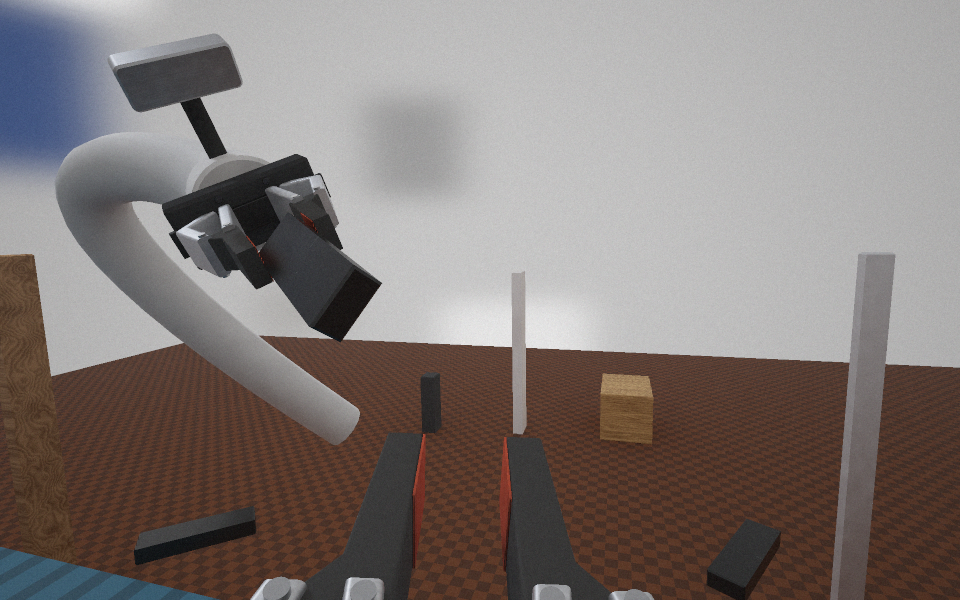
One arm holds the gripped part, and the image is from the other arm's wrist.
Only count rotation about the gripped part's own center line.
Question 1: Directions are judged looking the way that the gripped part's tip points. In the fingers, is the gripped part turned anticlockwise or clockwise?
Clockwise
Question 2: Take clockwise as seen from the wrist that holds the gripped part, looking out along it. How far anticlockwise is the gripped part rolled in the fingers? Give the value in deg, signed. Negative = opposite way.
-31
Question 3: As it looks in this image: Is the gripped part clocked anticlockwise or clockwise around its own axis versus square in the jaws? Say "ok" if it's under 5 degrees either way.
Anticlockwise
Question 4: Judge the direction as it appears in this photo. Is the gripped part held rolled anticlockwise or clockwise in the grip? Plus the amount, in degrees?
Anticlockwise, 31 degrees
